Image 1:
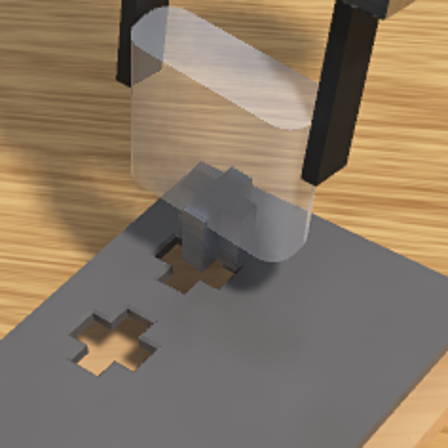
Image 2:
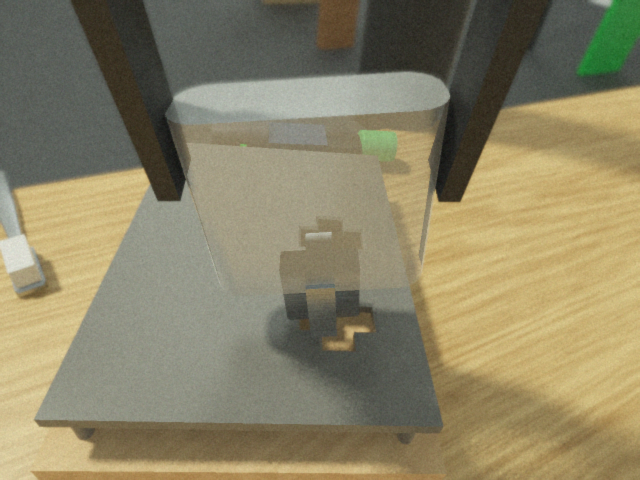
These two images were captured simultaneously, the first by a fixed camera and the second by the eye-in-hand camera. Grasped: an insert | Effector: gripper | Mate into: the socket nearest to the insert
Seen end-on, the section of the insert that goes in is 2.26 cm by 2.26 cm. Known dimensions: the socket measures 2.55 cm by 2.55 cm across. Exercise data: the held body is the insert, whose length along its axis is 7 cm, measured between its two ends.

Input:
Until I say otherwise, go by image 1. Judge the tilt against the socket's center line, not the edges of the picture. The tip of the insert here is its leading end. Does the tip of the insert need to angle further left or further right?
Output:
Further right
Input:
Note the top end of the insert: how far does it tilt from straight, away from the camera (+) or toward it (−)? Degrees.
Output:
-6°
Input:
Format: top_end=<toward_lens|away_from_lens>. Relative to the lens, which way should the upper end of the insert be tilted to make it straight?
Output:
top_end=away_from_lens
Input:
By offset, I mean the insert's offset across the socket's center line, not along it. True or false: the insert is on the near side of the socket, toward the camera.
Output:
True
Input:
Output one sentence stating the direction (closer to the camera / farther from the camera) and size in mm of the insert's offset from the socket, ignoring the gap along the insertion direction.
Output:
The insert is 1.8 mm closer to the camera.
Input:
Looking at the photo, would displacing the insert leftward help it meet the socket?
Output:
Yes
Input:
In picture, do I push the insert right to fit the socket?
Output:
No
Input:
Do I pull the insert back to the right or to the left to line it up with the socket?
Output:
left
